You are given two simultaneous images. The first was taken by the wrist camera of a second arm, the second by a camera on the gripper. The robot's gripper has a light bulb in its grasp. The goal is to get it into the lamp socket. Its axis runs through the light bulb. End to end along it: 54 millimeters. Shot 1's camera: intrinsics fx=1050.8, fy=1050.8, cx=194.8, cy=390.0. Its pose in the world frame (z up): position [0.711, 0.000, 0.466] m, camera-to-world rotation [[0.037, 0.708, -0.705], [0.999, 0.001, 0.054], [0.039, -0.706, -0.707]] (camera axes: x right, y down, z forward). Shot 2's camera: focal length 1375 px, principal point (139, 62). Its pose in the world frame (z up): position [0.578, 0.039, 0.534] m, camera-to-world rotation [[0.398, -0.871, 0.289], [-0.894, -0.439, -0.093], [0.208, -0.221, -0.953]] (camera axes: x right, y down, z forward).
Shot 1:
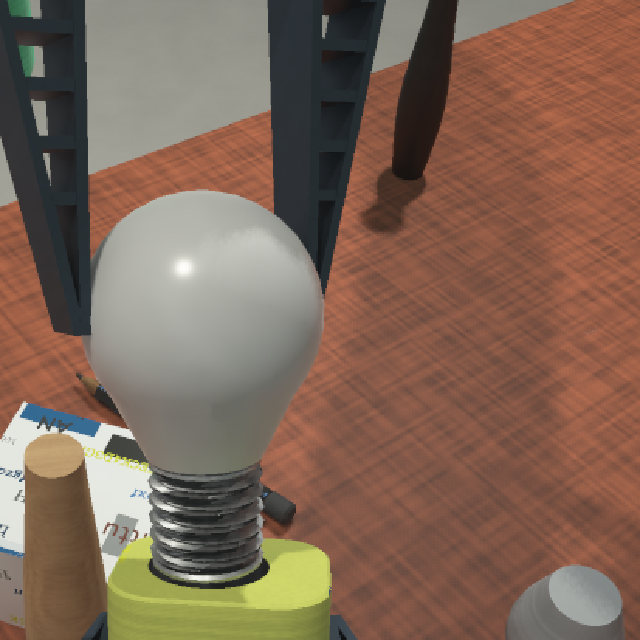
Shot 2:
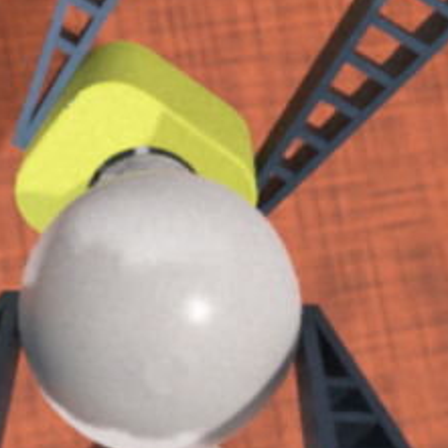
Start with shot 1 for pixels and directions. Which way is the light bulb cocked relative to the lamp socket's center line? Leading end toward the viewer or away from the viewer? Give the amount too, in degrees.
Away, 5°
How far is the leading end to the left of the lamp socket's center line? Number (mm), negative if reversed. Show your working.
Leading end at (207, 560), lamp socket at (208, 565)
Gap along the axis ≈ 0.8 mm
Pushed straight in, it lands at (207, 565)
Its miss has a component of 1.4 px to the left
Scale that way ≈ 6.72 px/mm
Offset = 1.4 / 6.72 = 0.2 mm
Answer: 0.2
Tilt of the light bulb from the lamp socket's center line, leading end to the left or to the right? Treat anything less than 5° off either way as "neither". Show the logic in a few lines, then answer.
Leading end at (207, 560)
50 mm back along its center line: (199, 222)
If it were straight, that would be at (212, 219)
The difference has a component of 13.3 px to the left
At about 7.31 px/mm, that's 13.3 / 7.31 = 1.8 mm
Its rear end leans asin(1.8 / 50) = 2° that way, so its leading end points to the right
Answer: neither
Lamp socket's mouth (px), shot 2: (145, 203)
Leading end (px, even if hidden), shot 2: (147, 205)
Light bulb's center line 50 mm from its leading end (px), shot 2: (164, 357)
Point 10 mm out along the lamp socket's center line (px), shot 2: (142, 231)
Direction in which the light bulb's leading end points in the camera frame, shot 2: [-0.03, -0.24, 0.97]
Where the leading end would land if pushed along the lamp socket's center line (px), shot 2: (147, 203)
